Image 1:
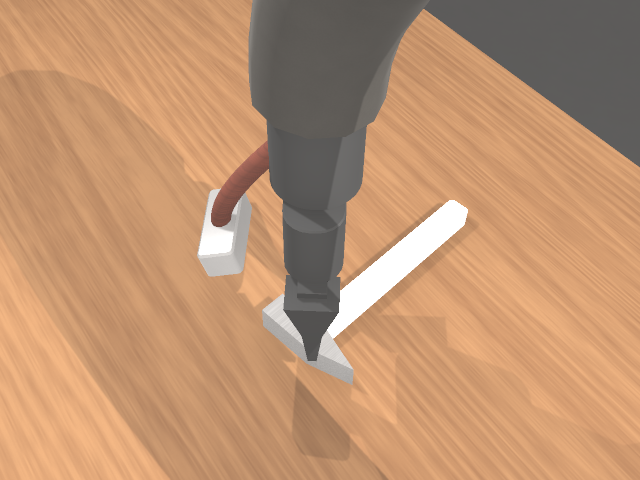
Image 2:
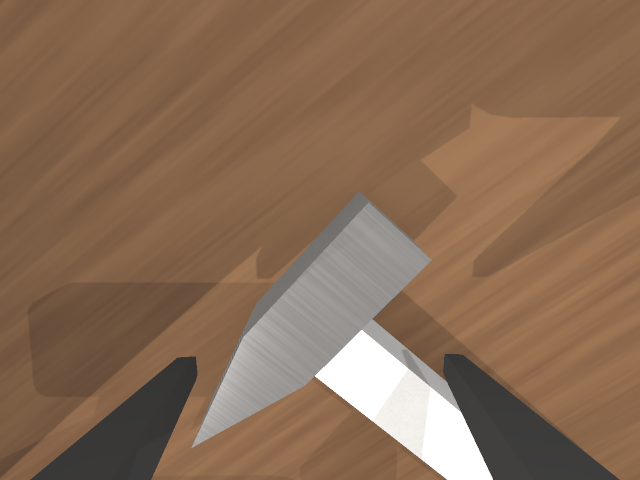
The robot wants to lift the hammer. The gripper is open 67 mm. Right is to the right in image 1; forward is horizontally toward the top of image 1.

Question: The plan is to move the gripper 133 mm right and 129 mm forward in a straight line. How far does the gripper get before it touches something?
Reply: All the way
